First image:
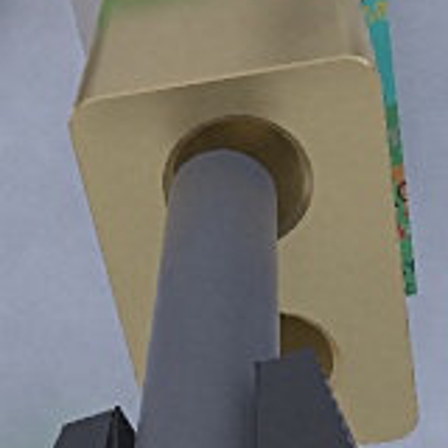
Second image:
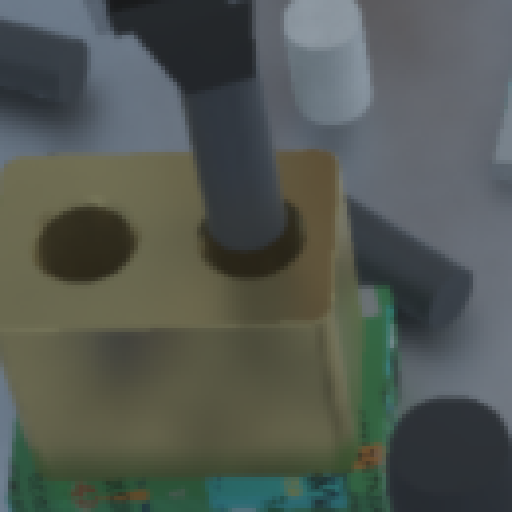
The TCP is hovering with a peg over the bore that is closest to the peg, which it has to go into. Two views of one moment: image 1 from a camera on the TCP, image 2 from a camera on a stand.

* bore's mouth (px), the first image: (238, 184)
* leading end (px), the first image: (222, 199)
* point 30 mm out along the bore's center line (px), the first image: (238, 282)
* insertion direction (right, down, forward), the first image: [0.01, -0.56, 0.83]
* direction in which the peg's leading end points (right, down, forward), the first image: [0.03, -0.56, 0.83]
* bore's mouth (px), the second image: (251, 236)
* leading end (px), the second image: (246, 220)
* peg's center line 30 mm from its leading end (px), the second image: (228, 127)
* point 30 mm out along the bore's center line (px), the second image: (233, 145)
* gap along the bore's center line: 2.1 mm
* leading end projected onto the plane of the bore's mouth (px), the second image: (247, 226)
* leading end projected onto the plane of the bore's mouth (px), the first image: (222, 193)
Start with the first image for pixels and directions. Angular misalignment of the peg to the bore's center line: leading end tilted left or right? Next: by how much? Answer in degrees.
right, 0.9 degrees
